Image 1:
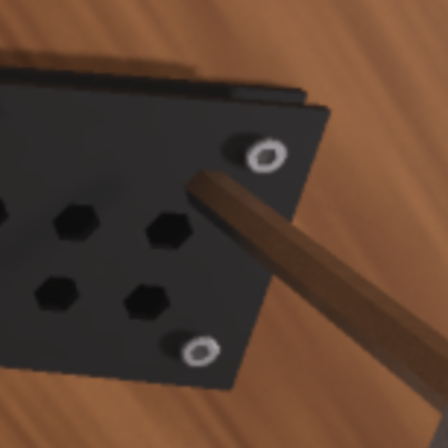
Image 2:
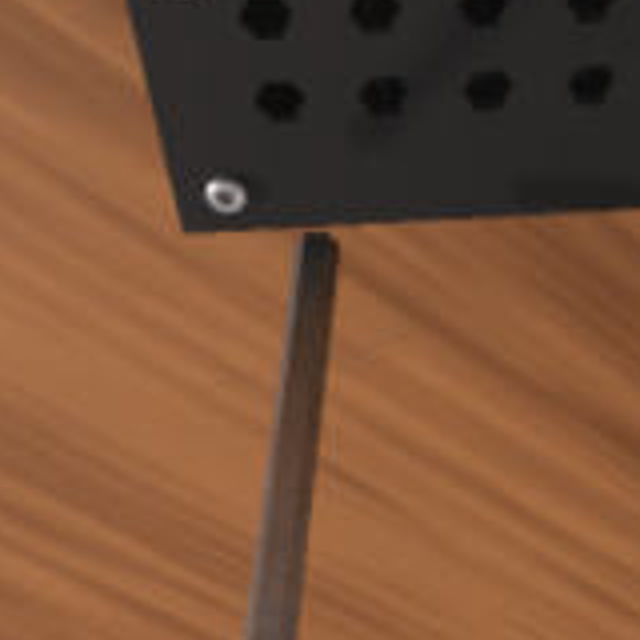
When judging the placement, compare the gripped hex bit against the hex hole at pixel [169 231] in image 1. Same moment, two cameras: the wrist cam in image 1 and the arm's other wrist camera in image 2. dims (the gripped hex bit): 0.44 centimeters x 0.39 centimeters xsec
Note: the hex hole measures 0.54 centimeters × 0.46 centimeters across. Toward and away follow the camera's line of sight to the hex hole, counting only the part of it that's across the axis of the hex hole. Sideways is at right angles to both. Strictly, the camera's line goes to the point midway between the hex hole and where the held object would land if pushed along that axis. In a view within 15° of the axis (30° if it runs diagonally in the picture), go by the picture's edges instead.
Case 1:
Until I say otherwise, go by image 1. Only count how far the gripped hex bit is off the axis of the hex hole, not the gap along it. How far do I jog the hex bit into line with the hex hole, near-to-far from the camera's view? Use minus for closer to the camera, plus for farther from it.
+8.4 mm

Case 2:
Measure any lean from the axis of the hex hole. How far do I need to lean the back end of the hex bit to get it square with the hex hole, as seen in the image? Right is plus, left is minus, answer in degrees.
-4°

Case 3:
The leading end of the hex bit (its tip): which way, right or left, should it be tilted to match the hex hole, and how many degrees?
Right, 4°
